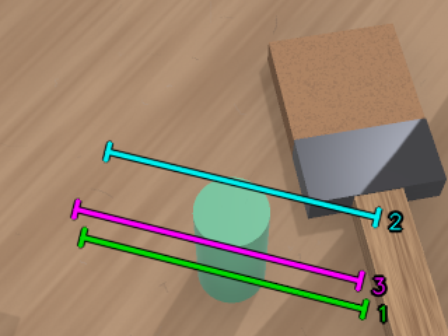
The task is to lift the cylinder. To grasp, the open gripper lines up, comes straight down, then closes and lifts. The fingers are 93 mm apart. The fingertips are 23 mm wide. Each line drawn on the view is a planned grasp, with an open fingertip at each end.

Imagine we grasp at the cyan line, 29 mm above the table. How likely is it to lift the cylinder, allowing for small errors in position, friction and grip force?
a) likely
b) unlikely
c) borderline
b
